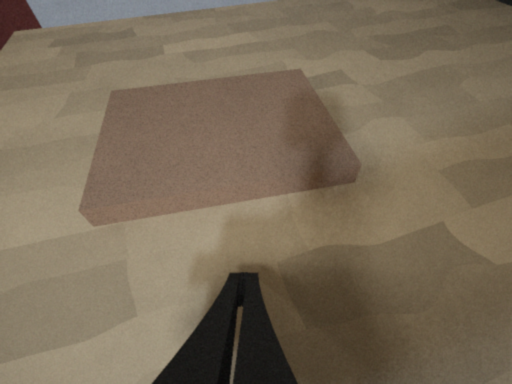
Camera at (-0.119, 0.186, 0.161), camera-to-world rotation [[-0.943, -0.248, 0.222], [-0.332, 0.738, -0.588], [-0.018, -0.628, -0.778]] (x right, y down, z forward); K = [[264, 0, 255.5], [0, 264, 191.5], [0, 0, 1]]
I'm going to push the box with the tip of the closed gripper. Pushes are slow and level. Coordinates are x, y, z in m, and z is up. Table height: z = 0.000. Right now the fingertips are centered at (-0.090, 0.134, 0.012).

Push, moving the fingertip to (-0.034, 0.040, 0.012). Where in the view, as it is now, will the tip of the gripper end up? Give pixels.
(221, 150)

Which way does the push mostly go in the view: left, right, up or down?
up

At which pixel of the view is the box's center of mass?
(218, 131)

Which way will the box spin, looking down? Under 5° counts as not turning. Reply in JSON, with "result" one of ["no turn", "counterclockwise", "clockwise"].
{"result": "no turn"}
